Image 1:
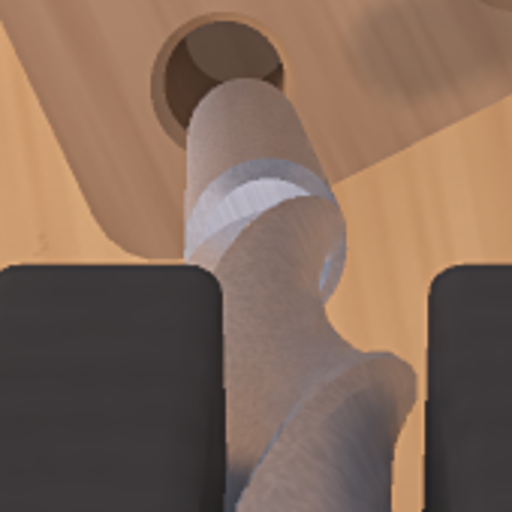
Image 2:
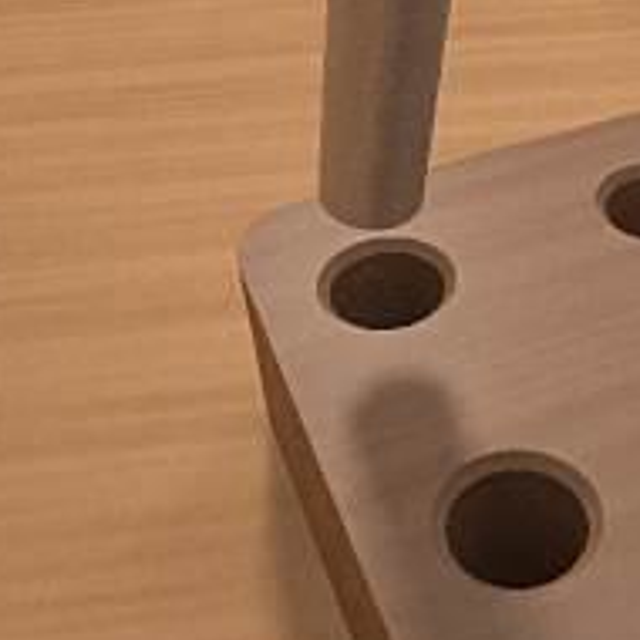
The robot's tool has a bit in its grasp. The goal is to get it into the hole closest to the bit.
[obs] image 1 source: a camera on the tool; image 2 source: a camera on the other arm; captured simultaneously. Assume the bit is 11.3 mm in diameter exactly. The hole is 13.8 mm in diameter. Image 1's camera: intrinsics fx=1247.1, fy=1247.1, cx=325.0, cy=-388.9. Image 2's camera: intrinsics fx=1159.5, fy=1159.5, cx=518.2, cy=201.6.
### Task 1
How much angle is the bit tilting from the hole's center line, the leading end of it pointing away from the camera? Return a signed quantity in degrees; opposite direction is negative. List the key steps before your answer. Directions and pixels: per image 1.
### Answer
If it were straight, the bit would be seen about 20° from end-on
It's seen about 10° from end-on
Its rear end leans 20 - 10 = 10° towards the camera, so its leading end points away from the camera
Final answer: 10
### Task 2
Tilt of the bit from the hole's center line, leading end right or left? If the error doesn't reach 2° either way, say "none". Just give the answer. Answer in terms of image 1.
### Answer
left
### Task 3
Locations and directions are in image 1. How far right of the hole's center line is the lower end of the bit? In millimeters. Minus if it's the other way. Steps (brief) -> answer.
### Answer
Leading end at (244, 136), hole at (223, 86)
Gap along the axis ≈ 14.6 mm
Pushed straight in, it lands at (252, 89)
Its miss has a component of 29.0 px right
Scale that way ≈ 8.93 px/mm
Offset = 29.0 / 8.93 = 3.2 mm
Final answer: 3.2
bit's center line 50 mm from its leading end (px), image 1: (275, 292)
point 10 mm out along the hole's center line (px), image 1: (215, 117)
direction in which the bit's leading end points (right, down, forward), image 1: [-0.10, 0.22, 0.97]
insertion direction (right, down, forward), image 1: [0.00, 0.06, 1.00]
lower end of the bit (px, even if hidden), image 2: (370, 200)
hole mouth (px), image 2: (386, 281)
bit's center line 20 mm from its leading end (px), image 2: (384, 51)
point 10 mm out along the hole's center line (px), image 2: (380, 214)
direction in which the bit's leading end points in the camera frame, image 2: [-0.15, 0.71, 0.69]
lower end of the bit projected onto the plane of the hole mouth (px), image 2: (380, 300)
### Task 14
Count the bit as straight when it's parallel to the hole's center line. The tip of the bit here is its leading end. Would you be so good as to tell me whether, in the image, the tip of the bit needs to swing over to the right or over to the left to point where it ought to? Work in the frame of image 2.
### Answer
It needs to swing 8° over to the right.
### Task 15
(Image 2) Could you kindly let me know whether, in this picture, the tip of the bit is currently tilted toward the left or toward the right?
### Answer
The tip is tilted toward the left.
